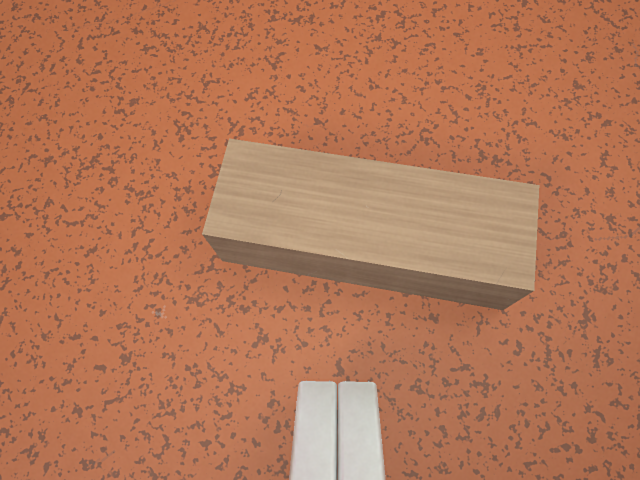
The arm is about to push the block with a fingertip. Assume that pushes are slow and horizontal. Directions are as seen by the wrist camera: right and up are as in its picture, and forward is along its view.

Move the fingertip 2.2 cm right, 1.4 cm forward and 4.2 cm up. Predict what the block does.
It slides, and turns counterclockwise by about 25° (seen from above).
